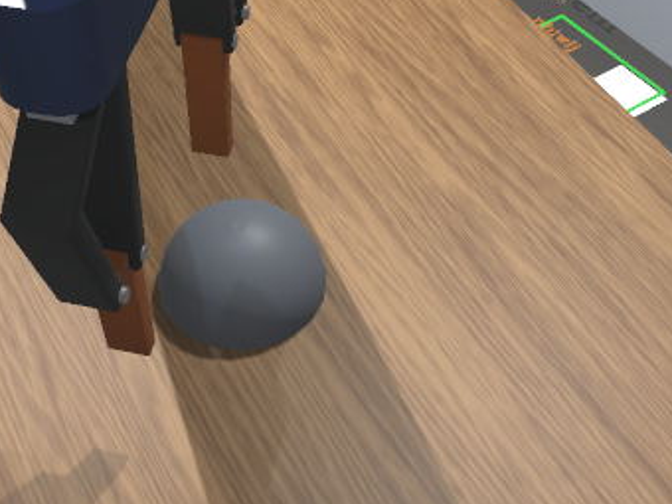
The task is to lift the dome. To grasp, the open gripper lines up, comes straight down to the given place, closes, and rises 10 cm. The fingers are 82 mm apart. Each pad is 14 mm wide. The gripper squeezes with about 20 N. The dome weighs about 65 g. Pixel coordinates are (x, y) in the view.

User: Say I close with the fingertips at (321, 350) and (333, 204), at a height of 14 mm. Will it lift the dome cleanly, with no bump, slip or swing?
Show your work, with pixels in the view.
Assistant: Way in: clear.
The fingers overlap it by 6 mm from their tips.
They only catch its edge, so the first finger pushes it aside.
Answer: No
